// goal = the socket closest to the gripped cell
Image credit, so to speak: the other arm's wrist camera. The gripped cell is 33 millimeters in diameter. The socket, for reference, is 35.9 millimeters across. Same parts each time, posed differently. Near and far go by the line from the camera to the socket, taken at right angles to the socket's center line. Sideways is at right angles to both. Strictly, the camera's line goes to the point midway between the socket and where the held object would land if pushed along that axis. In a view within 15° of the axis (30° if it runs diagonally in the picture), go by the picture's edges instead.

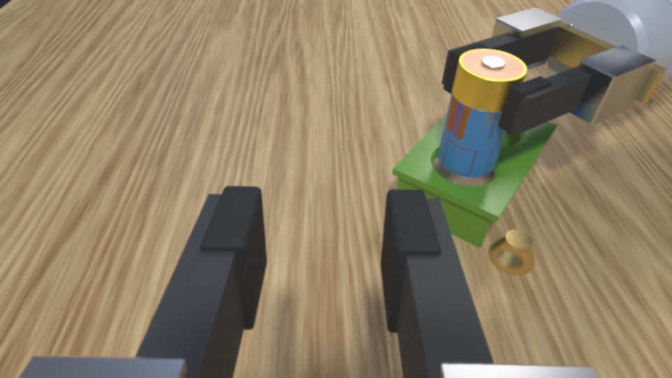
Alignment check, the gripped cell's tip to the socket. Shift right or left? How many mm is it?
0.0 mm

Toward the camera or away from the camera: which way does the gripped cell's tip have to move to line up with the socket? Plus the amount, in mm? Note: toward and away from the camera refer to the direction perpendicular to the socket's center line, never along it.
0.0 mm

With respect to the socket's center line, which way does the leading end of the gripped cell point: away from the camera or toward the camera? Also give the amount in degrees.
0°
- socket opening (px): [464, 163]

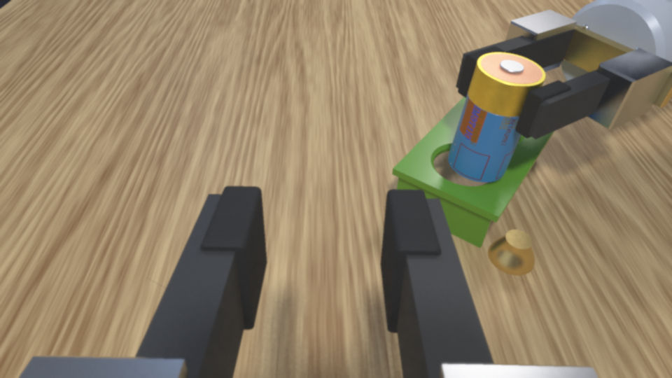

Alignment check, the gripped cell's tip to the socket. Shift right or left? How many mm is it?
6.3 mm left

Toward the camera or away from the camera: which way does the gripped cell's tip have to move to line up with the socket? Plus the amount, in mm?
1.8 mm away
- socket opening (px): [464, 163]

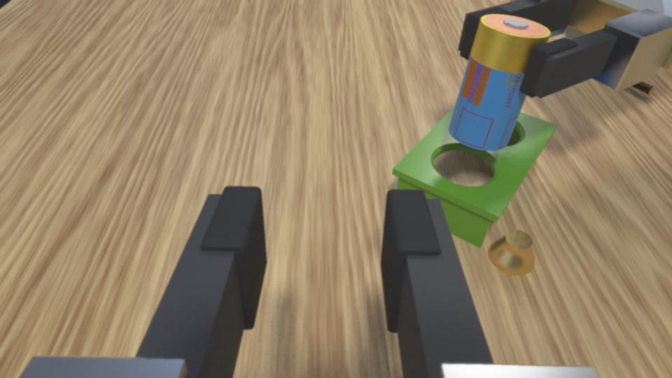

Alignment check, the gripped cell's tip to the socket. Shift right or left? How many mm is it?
2.6 mm left

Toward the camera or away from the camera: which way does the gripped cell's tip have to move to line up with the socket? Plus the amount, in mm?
0.3 mm away

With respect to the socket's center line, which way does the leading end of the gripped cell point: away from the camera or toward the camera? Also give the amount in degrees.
7° toward
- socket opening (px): [464, 163]

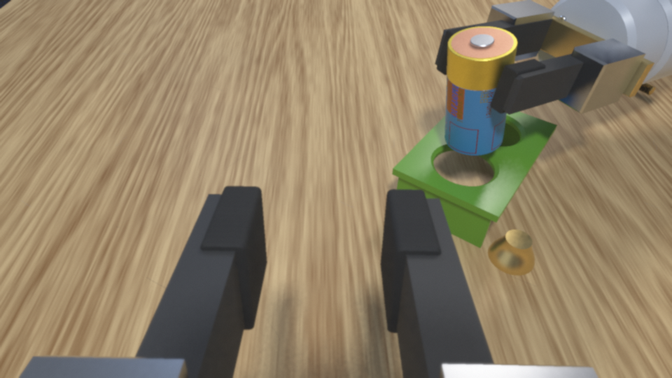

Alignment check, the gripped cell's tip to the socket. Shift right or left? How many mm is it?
0.6 mm left

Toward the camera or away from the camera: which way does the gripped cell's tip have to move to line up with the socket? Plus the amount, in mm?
11.5 mm toward

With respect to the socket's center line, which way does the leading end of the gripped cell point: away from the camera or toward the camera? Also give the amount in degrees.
6° away
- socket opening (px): [464, 163]

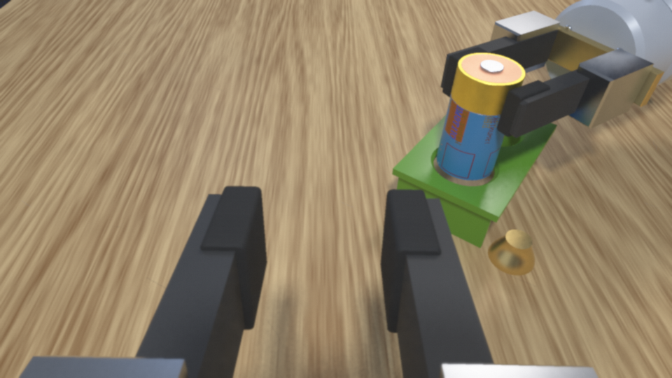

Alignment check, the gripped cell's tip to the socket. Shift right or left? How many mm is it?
0.3 mm right

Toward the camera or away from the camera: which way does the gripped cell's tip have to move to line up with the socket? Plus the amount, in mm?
0.2 mm toward

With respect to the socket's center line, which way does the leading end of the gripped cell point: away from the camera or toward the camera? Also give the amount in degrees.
0°
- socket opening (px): [464, 163]

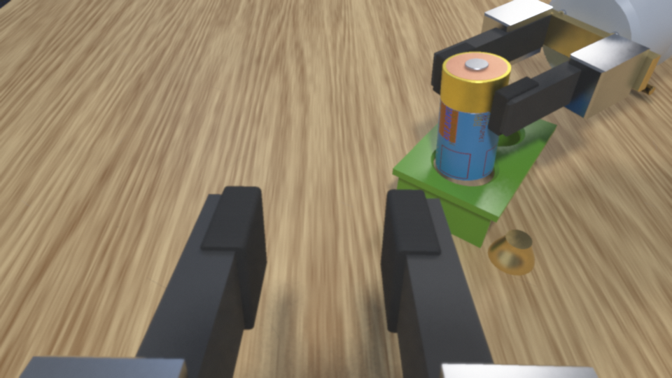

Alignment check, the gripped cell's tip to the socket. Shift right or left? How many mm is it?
0.4 mm right

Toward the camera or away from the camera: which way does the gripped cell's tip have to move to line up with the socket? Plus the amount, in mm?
2.3 mm away
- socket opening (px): [464, 163]

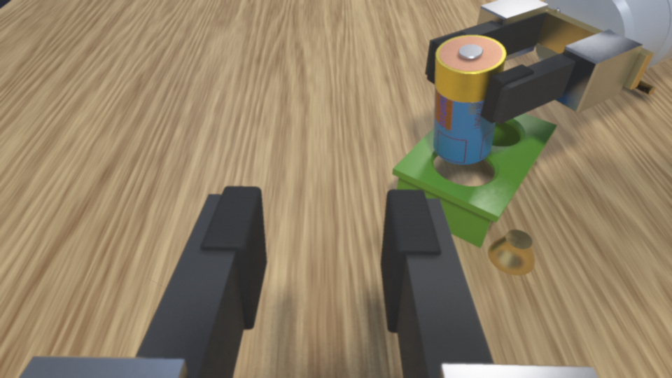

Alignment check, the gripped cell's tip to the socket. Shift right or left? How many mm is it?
4.3 mm right

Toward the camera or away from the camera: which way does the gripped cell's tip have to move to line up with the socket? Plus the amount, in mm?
3.9 mm toward

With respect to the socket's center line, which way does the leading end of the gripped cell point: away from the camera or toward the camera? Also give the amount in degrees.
8° away
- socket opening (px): [464, 163]

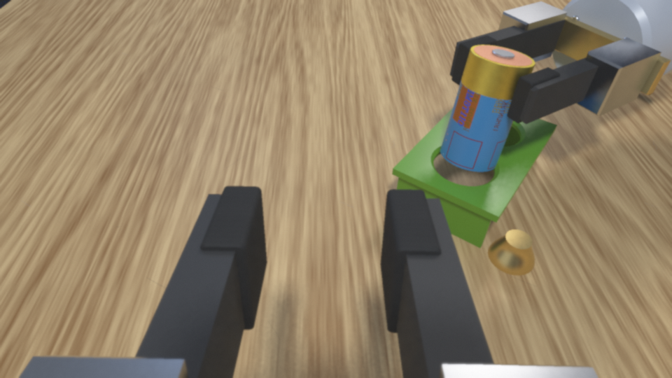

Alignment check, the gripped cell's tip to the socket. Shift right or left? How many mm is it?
0.8 mm left

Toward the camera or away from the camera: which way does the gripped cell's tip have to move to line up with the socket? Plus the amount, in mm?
2.1 mm toward

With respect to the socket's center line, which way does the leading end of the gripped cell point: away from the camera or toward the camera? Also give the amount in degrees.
10° toward
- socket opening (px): [464, 163]
